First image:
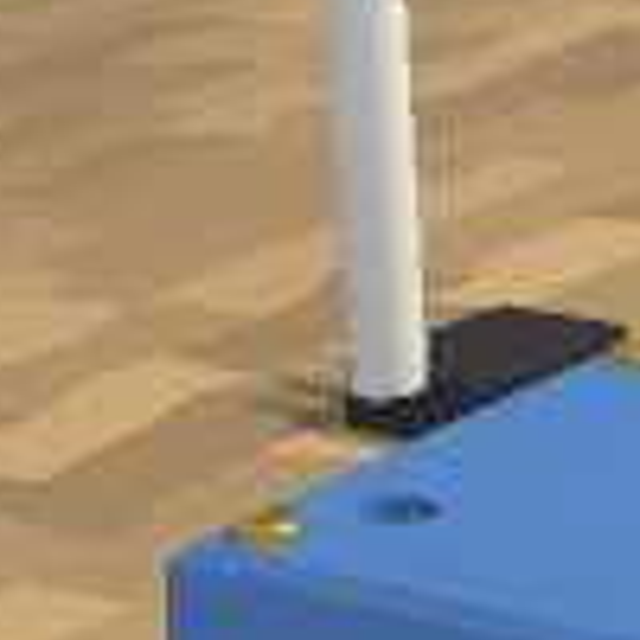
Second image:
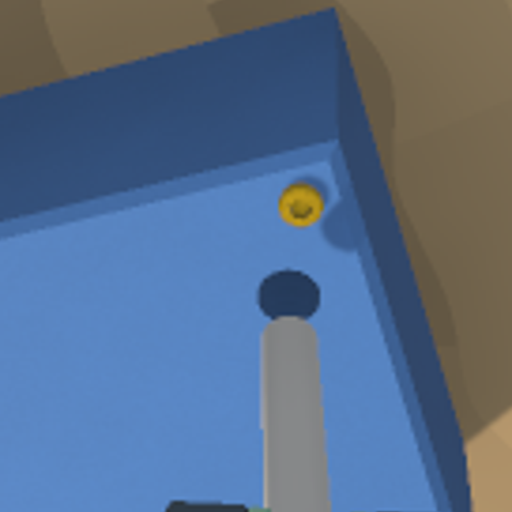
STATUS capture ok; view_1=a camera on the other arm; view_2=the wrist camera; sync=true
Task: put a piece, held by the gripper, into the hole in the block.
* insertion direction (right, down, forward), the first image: [0.07, 0.91, 0.41]
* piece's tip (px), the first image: (388, 386)
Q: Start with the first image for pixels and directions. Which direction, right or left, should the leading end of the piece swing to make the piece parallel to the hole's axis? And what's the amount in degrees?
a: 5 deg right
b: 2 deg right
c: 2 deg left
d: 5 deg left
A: d
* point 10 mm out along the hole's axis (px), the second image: (287, 347)
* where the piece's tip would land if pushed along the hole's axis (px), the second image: (290, 290)
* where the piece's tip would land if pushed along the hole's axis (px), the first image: (385, 511)
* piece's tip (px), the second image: (289, 340)
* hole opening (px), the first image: (395, 509)
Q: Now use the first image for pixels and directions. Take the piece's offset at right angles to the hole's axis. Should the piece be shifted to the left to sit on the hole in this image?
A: No
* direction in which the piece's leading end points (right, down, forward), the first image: [0.15, 0.90, 0.41]
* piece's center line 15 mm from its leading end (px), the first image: (375, 194)
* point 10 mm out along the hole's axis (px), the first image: (398, 385)
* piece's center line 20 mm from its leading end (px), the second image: (294, 445)
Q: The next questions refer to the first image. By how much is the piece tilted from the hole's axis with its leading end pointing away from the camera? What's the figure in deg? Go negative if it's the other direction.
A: 1
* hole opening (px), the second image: (288, 297)
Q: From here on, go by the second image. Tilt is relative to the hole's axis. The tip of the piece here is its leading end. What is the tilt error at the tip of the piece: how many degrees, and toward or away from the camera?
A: 4° away from the camera
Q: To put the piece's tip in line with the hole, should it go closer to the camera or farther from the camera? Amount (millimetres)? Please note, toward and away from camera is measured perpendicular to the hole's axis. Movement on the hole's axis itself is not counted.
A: 0.9 mm farther
